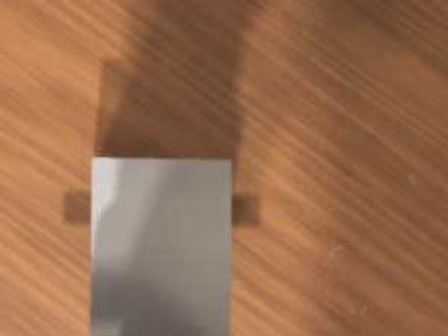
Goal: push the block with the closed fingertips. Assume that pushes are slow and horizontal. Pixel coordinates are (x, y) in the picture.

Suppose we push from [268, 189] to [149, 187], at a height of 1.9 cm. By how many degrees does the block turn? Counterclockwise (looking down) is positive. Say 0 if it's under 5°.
42

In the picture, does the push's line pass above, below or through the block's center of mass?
Above it

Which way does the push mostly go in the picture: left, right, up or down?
left
